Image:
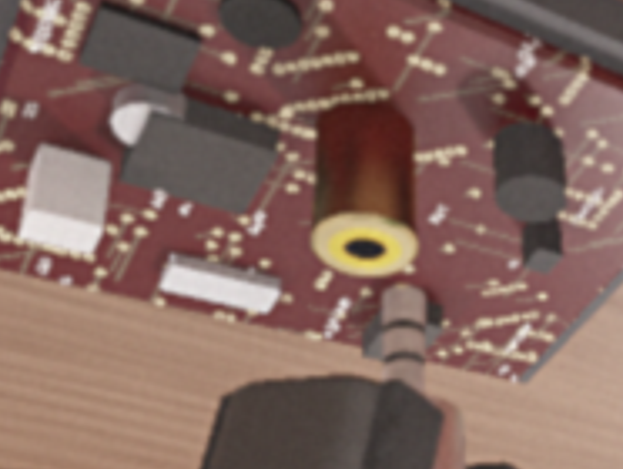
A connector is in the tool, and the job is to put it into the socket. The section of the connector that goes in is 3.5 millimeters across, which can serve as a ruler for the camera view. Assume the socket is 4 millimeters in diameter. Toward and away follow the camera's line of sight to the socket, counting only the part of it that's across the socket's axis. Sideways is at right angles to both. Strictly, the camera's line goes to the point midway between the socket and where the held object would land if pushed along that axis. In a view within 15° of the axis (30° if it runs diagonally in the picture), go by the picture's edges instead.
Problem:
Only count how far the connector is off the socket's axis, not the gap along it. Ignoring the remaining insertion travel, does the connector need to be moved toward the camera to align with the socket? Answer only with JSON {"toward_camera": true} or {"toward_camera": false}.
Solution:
{"toward_camera": false}

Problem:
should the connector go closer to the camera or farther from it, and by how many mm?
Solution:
farther from the camera, 2.1 mm
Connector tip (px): (404, 292)
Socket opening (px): (365, 248)
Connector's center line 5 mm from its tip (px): (404, 336)
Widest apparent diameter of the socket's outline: 46 px
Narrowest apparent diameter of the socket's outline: 25 px
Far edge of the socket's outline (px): (365, 261)
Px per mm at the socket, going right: 11.5
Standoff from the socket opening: 6.5 mm
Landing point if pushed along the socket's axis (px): (403, 237)
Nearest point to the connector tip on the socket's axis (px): (364, 303)
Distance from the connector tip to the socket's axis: 4.0 mm
